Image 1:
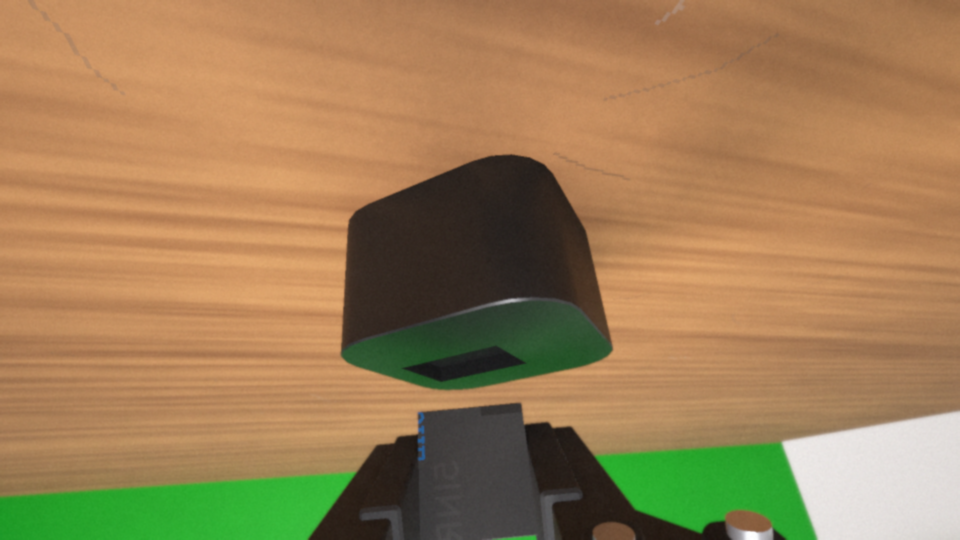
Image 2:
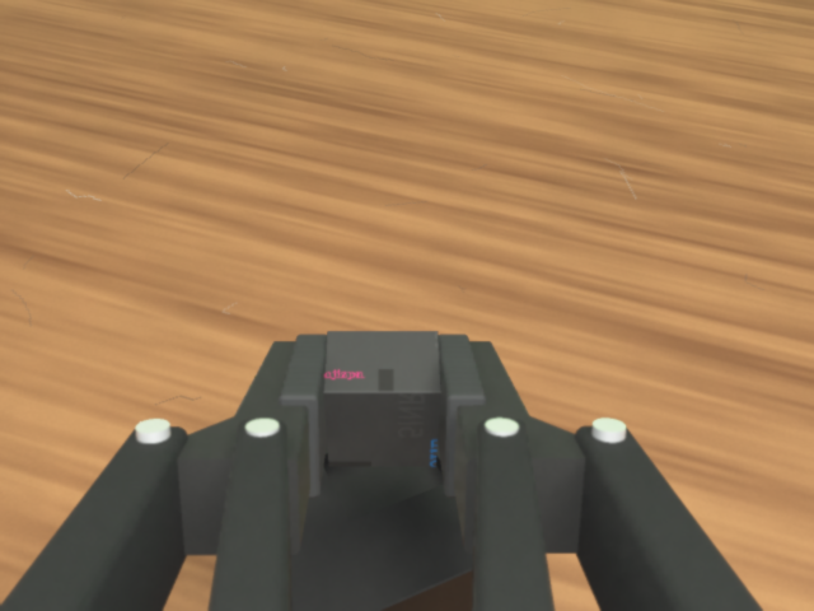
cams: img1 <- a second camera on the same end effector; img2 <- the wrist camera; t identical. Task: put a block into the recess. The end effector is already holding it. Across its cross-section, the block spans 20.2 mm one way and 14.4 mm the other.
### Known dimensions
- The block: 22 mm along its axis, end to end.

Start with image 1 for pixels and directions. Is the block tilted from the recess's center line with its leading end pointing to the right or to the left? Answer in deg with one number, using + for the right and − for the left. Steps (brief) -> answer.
Leading end at (471, 413)
20 mm back along its center line: (479, 523)
If it were straight, that would be at (480, 523)
The difference has a component of 0.3 px to the left
At about 5.35 px/mm, that's 0.3 / 5.35 = 0.1 mm
Its back end leans asin(0.1 / 20) = 0° that way
=> 0

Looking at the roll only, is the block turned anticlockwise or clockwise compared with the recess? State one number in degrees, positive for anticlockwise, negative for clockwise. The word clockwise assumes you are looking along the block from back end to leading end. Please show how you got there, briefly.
Across its leading end, its midline runs from (423, 418) to (520, 409)
Matched to the recess, that would run from (430, 421) to (516, 405)
So it's rolled about 24° clockwise
=> -24

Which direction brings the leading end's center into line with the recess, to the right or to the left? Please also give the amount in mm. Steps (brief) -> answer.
Leading end at (471, 413), recess at (465, 365)
Gap along the axis ≈ 10.0 mm
Pushed straight in, it lands at (468, 366)
Its miss has a component of 2.3 px to the right
Scale that way ≈ 4.61 px/mm
Offset = 2.3 / 4.61 = 0.5 mm
=> 0.5 mm left
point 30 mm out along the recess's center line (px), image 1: (477, 524)
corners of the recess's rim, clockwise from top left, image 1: (400, 368), (496, 345), (527, 363), (441, 382)
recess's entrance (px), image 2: (384, 468)
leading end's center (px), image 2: (382, 436)
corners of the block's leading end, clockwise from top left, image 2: (332, 406), (432, 406), (435, 466), (328, 467)
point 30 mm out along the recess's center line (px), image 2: (384, 371)
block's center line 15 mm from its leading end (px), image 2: (382, 386)
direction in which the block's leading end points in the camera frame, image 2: [-0.02, 0.70, 0.71]
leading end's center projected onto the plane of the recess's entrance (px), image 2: (382, 465)

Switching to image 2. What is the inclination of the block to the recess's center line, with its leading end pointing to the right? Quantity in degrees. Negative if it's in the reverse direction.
0
